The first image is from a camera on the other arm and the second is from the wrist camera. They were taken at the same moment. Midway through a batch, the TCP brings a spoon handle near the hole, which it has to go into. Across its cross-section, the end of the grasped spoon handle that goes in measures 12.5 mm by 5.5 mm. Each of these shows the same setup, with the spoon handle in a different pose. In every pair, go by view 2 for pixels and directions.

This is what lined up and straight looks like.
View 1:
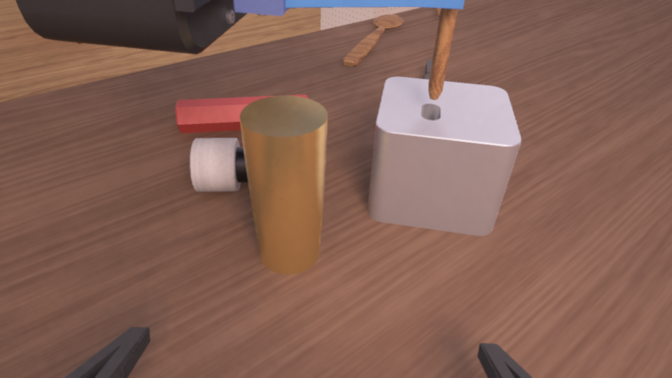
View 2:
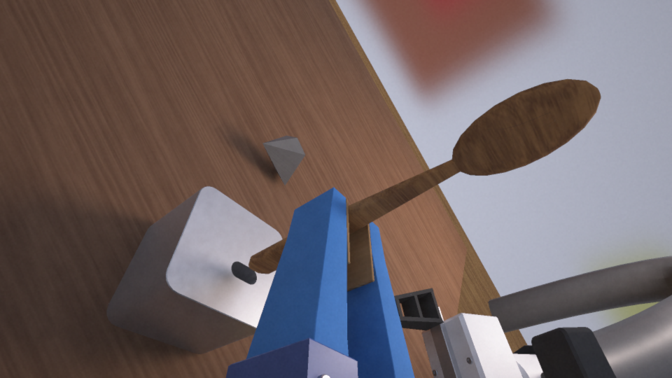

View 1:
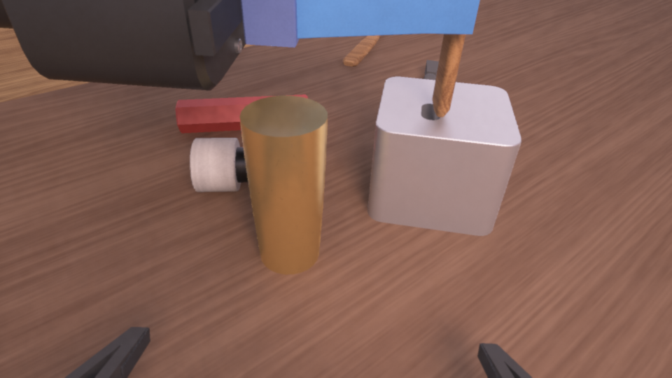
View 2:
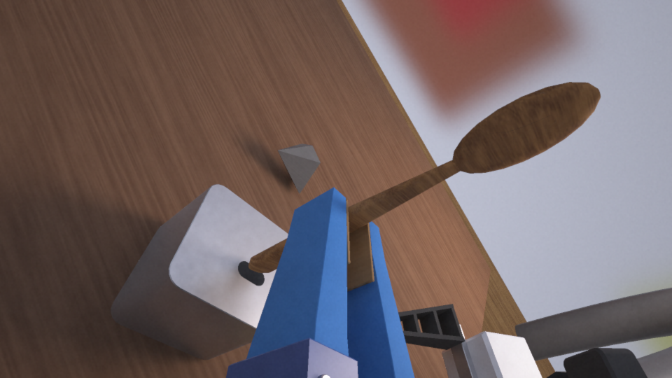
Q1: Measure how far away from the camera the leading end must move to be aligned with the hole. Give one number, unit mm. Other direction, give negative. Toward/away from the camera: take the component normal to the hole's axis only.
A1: -3.0
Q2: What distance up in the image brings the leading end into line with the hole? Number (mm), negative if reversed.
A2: -1.5
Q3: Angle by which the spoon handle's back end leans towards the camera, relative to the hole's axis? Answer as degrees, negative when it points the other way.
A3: -1
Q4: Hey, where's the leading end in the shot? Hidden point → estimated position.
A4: [254, 267]

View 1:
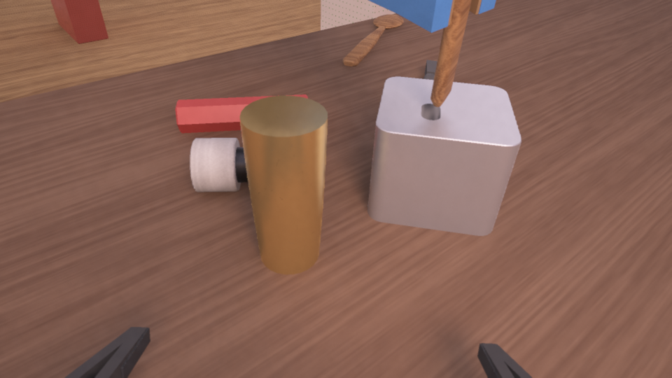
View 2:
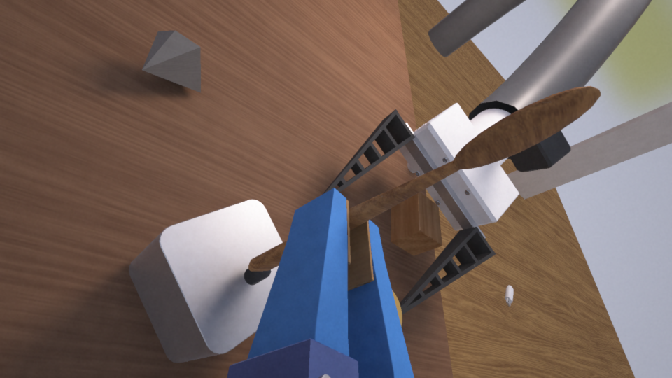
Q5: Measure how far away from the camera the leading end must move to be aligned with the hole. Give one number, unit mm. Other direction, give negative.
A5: 2.7
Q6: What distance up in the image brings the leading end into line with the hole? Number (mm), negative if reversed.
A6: -2.8
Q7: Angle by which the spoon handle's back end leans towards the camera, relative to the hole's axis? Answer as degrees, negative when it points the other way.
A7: -14
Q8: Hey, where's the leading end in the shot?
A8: [254, 267]

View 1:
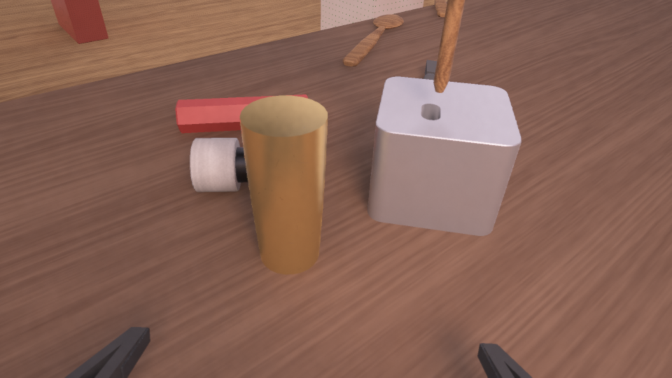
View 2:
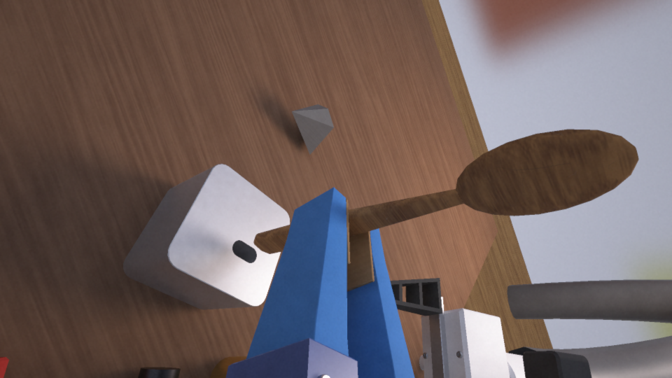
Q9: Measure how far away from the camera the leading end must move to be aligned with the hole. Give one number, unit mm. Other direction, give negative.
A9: -1.2
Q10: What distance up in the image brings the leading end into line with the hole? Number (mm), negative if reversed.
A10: -1.6
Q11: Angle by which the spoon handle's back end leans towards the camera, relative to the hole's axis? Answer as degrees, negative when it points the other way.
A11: 1
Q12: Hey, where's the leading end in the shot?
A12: [259, 245]
